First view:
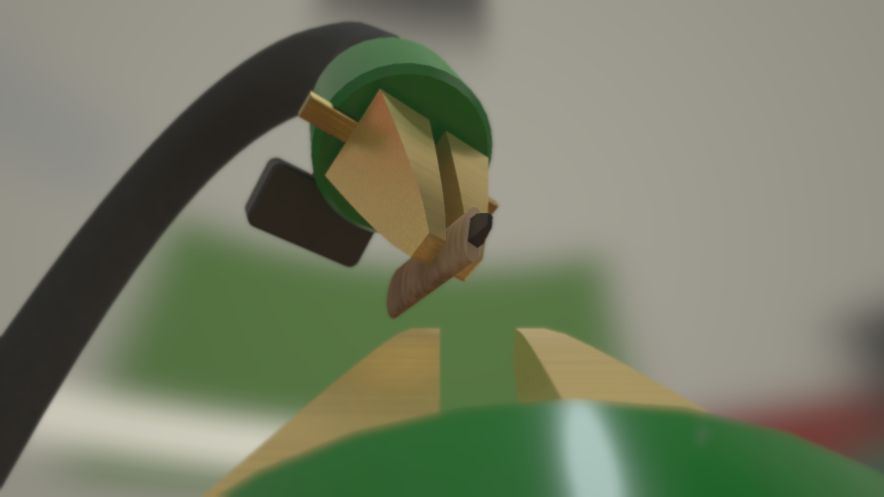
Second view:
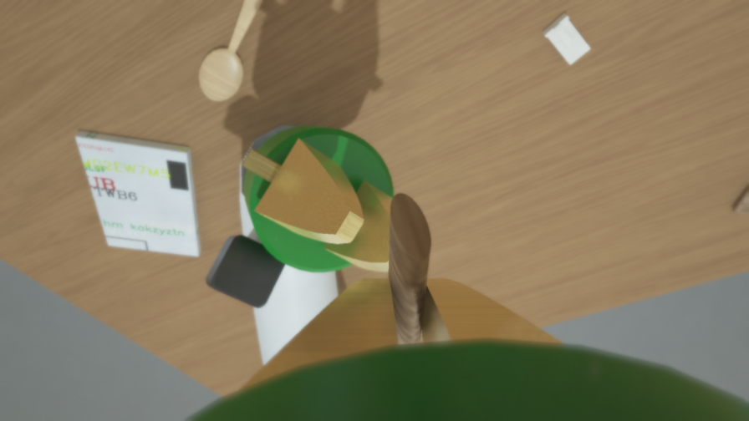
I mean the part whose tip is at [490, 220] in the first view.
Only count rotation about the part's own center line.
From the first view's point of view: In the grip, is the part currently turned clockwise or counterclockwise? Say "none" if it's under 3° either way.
Clockwise

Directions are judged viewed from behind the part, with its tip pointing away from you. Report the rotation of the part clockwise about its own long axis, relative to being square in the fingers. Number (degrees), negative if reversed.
-9.0

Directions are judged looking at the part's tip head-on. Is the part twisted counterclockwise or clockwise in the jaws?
Clockwise

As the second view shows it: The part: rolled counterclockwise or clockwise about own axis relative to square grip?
Counterclockwise
